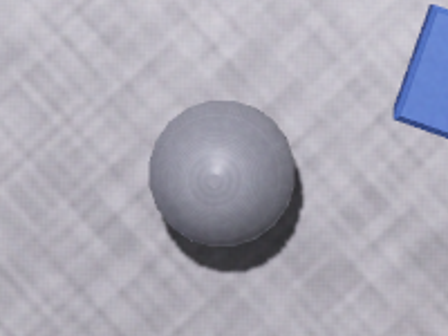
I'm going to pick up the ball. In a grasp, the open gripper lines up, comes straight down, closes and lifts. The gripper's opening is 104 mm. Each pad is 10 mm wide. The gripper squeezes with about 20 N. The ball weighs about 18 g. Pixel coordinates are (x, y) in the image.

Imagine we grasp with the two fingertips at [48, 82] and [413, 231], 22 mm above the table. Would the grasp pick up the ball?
Yes
